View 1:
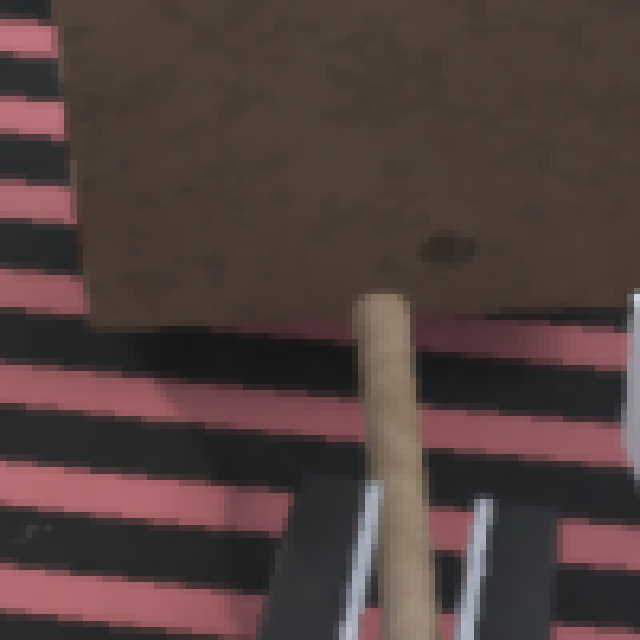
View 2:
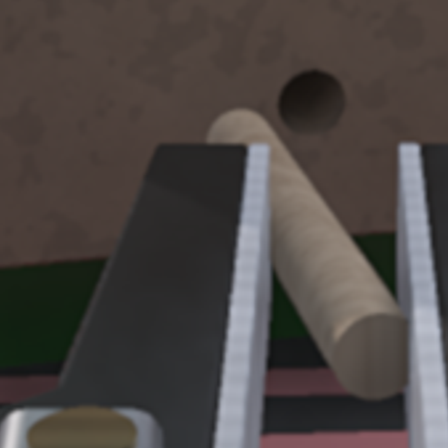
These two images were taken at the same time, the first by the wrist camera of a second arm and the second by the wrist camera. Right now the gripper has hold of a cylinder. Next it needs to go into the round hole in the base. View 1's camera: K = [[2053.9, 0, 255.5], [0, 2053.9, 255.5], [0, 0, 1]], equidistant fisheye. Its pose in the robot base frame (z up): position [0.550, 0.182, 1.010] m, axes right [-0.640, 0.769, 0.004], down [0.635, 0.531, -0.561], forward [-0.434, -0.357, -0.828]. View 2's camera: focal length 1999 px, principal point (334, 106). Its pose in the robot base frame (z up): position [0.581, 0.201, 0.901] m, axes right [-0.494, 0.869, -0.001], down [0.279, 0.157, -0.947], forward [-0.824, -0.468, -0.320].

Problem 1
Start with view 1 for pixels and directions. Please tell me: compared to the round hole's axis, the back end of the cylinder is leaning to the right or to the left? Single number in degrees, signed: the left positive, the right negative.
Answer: 0.4

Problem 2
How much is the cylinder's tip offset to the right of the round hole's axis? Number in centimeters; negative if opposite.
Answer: -0.67

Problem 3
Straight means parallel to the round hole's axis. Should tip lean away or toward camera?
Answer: toward

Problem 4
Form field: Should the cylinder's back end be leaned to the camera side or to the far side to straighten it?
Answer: The back end should be leaned 4.0° to the far side.
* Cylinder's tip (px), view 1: (380, 309)
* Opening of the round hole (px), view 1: (447, 251)
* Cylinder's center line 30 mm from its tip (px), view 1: (407, 597)
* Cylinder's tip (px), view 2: (239, 142)
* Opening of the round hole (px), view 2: (311, 102)
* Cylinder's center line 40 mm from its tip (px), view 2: (364, 336)
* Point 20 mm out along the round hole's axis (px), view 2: (377, 195)
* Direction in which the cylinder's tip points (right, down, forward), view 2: [-0.21, -0.25, 0.95]
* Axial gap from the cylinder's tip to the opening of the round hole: 0.56 cm
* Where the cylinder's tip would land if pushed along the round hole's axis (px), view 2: (225, 117)
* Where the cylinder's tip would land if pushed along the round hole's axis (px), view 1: (375, 258)
